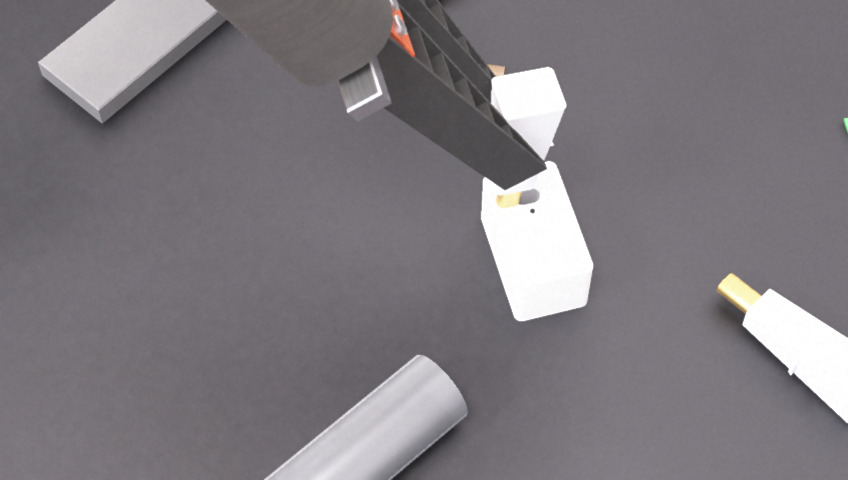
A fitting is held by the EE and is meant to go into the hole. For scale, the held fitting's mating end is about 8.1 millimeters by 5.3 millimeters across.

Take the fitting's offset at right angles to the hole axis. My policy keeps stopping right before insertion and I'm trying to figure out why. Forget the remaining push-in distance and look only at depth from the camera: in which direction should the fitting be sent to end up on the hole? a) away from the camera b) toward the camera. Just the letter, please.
a
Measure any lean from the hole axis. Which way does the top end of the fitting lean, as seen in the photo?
Right
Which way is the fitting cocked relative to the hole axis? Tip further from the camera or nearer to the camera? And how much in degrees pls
0°
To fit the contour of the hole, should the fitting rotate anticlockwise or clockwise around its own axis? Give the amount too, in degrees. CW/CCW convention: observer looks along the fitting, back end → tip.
0°
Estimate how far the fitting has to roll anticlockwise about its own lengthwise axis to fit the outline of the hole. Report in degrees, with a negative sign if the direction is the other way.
0
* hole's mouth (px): (527, 196)
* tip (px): (507, 201)
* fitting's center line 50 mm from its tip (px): (524, 114)
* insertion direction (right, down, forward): [0.00, 0.51, 0.86]
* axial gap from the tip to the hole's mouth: 0.4 mm
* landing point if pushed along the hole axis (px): (507, 202)
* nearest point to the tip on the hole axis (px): (527, 195)
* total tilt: 4°
